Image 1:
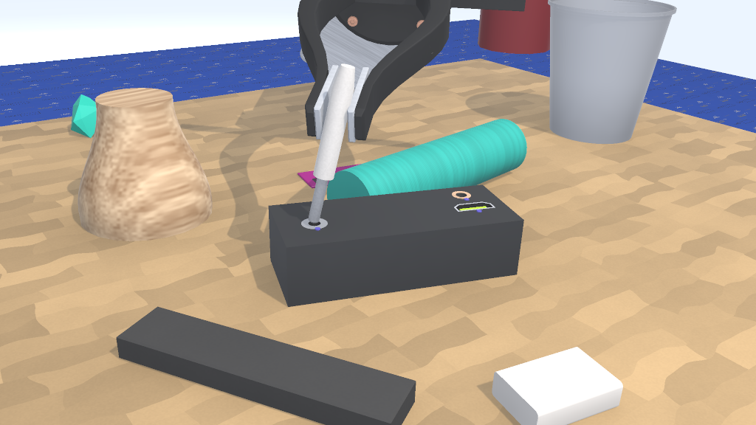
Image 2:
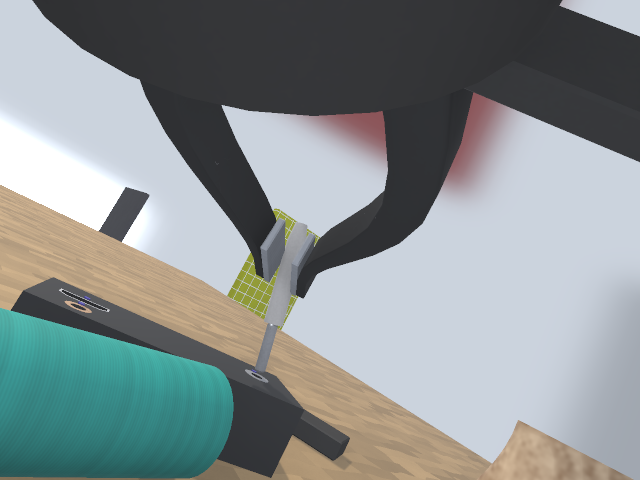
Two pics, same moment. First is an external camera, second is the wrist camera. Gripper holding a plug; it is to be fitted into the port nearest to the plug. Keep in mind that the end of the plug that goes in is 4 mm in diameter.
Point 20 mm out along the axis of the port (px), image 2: (282, 326)

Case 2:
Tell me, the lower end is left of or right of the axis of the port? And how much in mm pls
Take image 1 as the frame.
0.4 mm left
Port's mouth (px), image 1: (314, 223)
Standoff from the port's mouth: 1.6 mm
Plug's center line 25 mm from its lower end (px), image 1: (327, 157)
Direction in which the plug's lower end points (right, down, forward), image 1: [-0.23, 0.89, 0.40]
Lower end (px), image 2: (259, 371)
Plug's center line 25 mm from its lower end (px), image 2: (278, 305)
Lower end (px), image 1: (313, 221)
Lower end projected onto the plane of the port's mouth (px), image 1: (313, 225)
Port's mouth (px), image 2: (256, 376)
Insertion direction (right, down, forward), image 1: [-0.03, 0.91, 0.42]
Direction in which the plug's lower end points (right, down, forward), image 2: [-0.26, 0.95, -0.14]
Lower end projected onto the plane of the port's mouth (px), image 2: (257, 375)
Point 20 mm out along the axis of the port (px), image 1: (314, 171)

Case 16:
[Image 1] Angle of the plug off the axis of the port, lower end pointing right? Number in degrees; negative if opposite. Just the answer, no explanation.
-12
